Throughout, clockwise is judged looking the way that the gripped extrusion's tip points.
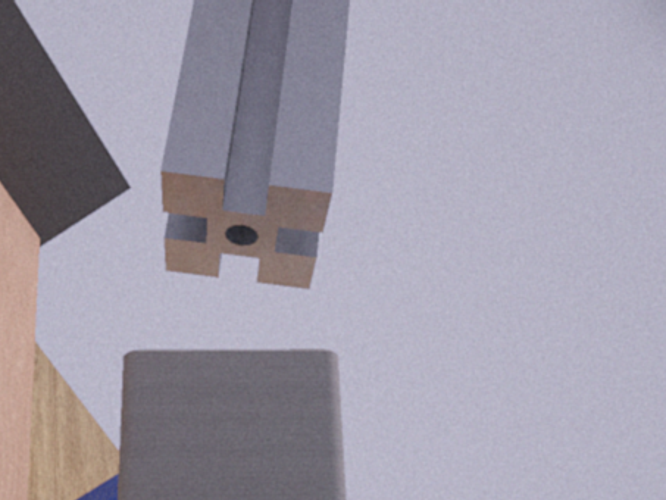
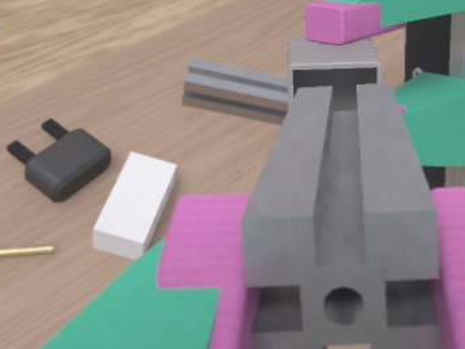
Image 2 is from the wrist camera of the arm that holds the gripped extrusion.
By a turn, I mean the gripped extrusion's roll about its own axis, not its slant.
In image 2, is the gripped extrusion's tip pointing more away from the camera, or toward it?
away

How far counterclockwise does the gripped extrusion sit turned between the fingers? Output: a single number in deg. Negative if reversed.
2
